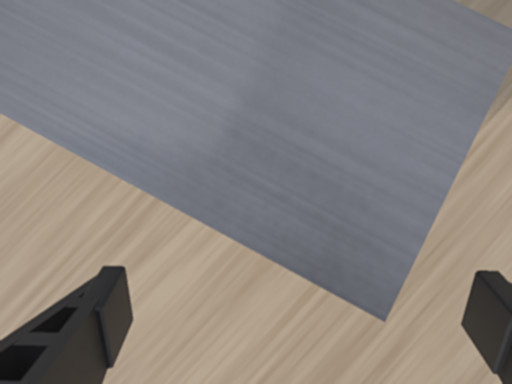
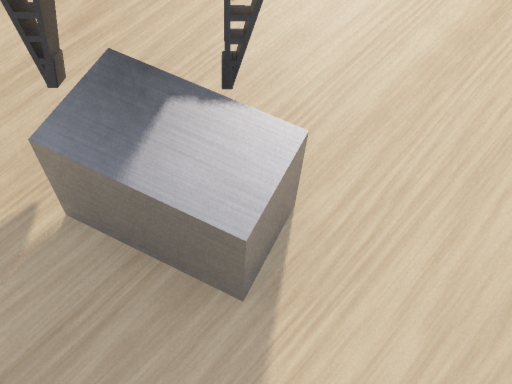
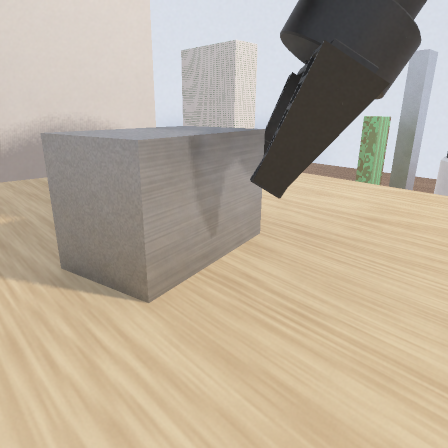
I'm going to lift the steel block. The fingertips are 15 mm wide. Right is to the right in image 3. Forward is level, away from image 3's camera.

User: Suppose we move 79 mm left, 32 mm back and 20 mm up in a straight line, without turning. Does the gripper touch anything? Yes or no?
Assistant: Yes
